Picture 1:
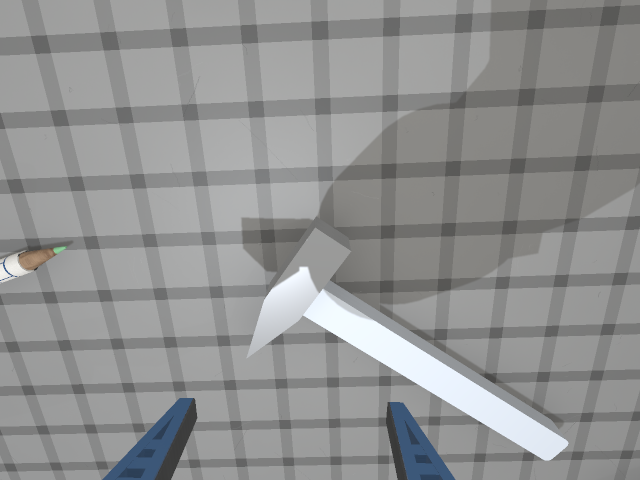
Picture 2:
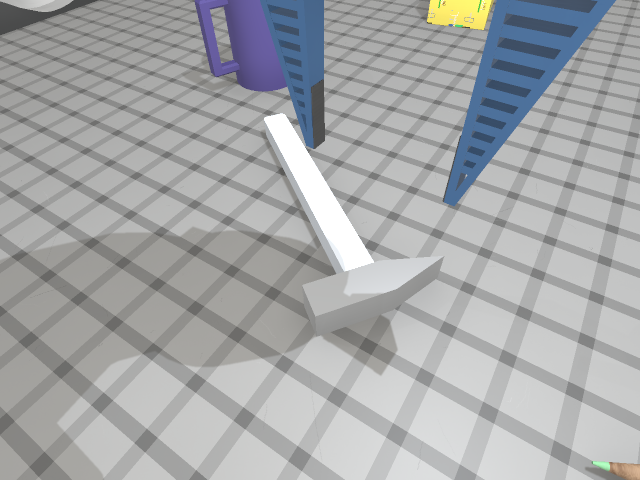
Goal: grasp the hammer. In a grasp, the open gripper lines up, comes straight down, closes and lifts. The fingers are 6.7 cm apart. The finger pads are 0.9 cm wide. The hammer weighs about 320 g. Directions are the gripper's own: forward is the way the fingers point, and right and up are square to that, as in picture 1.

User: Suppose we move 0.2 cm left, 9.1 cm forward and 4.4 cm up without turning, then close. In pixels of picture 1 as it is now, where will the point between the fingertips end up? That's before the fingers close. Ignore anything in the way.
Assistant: (301, 220)

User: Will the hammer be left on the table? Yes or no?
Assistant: Yes
